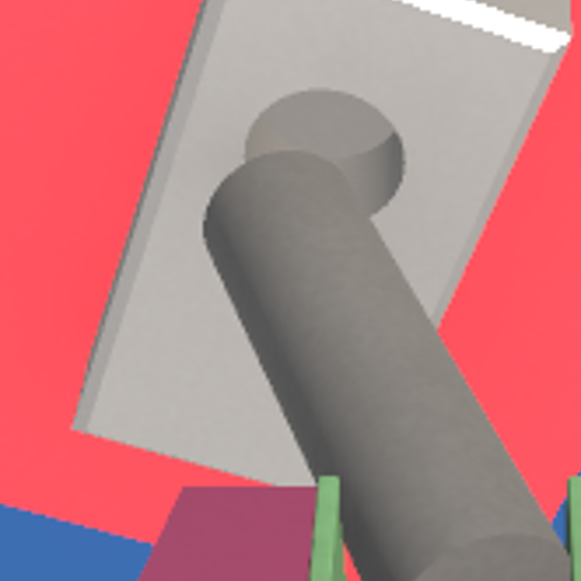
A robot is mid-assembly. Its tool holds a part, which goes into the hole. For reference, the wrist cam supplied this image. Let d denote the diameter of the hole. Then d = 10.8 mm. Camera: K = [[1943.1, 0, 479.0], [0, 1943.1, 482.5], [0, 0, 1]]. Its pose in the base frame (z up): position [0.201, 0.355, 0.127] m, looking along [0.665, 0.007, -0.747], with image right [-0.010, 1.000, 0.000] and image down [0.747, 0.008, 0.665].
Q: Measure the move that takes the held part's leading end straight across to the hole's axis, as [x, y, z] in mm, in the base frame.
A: [-2.1, 2.8, 0.0]
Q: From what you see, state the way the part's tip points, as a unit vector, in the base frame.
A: [0.02, -0.35, -0.94]
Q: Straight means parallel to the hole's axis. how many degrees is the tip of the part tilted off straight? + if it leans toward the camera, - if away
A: -4°
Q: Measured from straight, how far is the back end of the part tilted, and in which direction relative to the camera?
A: 4°, toward the camera
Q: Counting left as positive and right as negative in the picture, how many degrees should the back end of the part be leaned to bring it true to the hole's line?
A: 20°
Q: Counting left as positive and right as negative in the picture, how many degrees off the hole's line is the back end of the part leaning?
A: -20°
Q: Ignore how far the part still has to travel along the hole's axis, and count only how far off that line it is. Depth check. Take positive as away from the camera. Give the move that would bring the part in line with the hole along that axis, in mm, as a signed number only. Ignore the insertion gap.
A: -2.5
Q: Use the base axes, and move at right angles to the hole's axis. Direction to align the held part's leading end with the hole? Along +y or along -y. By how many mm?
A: 2.8 mm +y
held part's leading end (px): (280, 220)
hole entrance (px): (324, 160)
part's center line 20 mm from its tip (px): (372, 395)
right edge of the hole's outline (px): (404, 171)
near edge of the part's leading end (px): (286, 150)
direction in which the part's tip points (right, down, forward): [-0.35, -0.61, 0.71]
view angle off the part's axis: 35°
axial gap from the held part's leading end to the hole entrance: 4.0 mm
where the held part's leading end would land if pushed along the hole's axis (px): (284, 187)
